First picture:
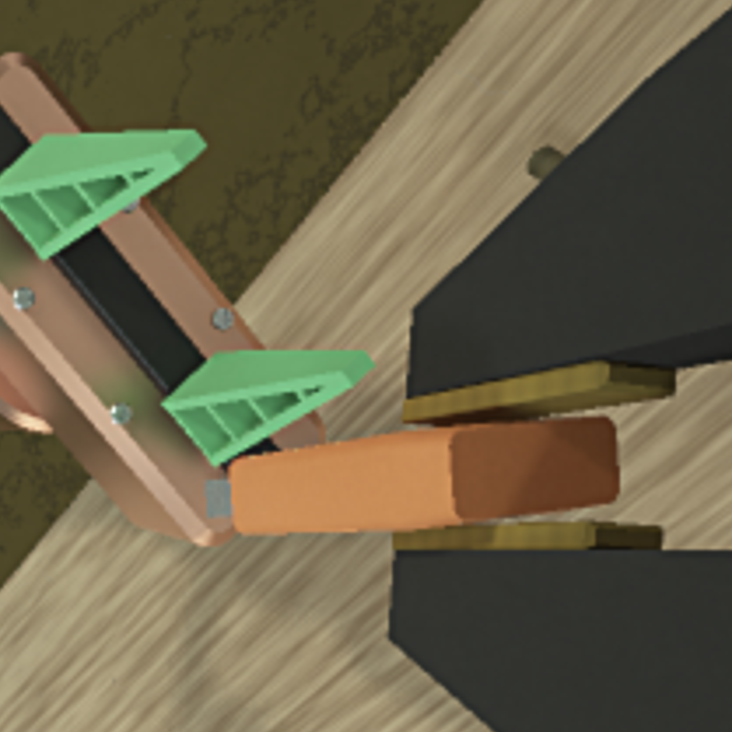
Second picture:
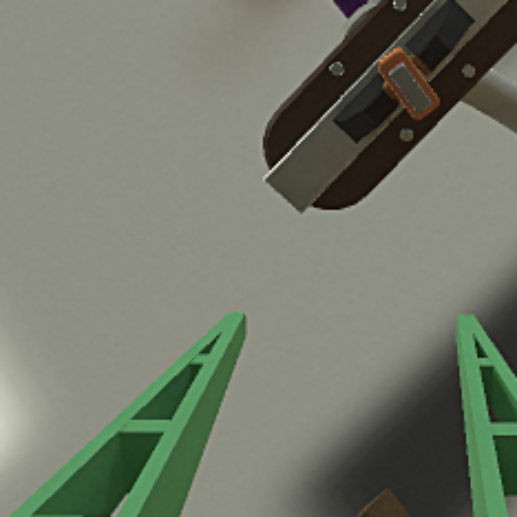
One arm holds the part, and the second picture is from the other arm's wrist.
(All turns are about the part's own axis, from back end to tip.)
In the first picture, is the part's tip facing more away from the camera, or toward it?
away

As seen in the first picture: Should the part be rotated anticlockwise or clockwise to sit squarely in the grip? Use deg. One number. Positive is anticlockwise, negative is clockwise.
-10
